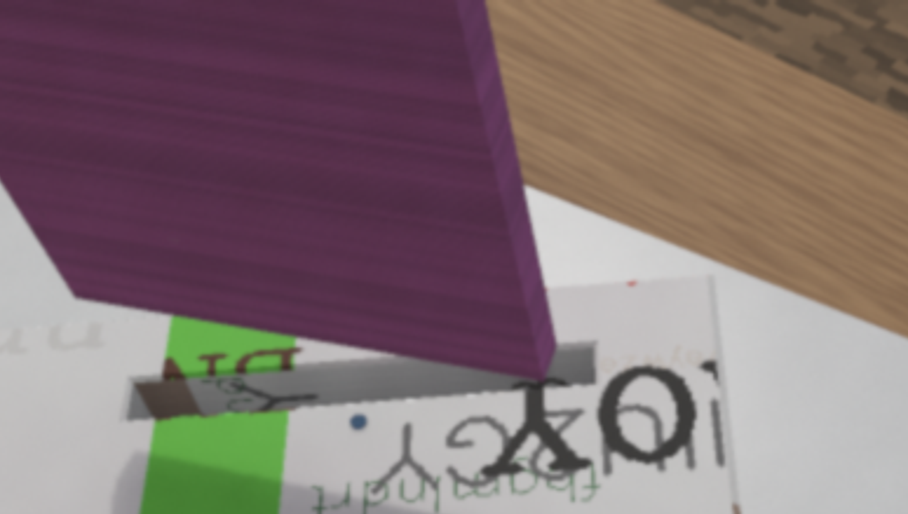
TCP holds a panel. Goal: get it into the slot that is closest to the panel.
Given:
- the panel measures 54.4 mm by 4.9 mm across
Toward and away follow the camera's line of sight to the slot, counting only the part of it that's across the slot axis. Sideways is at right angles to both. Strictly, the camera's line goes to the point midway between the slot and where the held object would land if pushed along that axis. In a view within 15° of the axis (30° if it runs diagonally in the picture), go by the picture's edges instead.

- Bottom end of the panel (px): (311,322)
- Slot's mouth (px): (361,380)
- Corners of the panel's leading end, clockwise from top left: (95,267), (557,346), (544,382), (75,299)
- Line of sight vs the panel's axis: 43°
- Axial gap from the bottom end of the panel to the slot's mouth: 15.1 mm
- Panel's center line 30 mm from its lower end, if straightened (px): (225,96)
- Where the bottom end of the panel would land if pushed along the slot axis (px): (344,410)

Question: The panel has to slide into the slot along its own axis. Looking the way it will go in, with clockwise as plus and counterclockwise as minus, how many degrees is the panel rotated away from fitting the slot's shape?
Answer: +19°

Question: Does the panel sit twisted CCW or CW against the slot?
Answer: It sits twisted 19° CW.

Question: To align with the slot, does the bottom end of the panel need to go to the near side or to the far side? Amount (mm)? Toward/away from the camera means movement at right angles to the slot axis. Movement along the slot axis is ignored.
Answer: Far side, 3.5 mm

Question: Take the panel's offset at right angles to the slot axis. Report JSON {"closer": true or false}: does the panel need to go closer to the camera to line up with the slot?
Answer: {"closer": false}

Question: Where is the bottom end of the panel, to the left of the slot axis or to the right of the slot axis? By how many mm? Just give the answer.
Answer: Left, 3.1 mm

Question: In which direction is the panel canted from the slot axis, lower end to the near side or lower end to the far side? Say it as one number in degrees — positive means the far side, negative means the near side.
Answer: 1
